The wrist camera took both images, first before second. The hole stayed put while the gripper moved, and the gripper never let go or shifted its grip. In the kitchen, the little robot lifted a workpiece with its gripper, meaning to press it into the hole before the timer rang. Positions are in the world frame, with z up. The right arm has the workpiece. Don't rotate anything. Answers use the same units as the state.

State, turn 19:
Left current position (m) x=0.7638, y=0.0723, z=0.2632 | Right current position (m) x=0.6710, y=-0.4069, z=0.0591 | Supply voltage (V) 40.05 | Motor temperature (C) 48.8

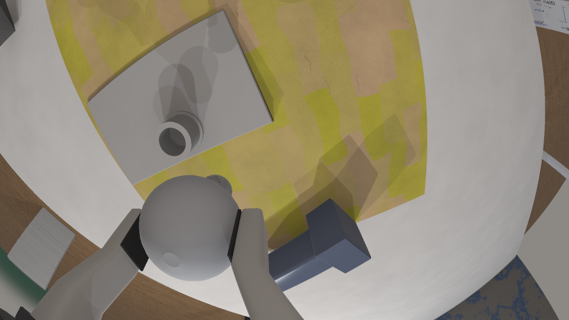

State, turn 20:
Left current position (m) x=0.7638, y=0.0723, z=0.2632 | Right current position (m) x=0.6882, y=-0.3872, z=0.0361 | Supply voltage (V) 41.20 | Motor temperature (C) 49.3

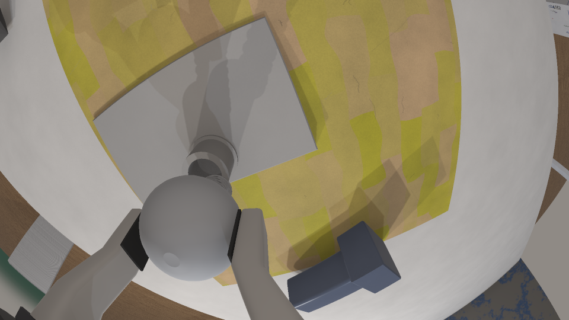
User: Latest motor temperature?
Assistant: 49.3 C
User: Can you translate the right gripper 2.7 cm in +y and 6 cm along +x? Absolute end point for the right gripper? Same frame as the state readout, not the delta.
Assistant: x=0.7482, y=-0.3602, z=0.0361
